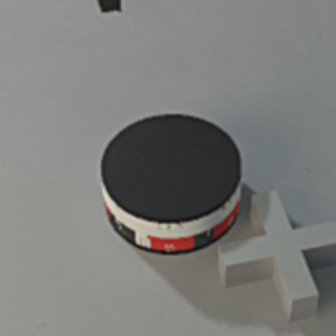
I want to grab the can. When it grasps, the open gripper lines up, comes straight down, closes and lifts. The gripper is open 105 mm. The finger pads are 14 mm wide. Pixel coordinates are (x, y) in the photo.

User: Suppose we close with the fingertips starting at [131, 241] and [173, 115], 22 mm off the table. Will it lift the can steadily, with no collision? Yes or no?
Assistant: Yes
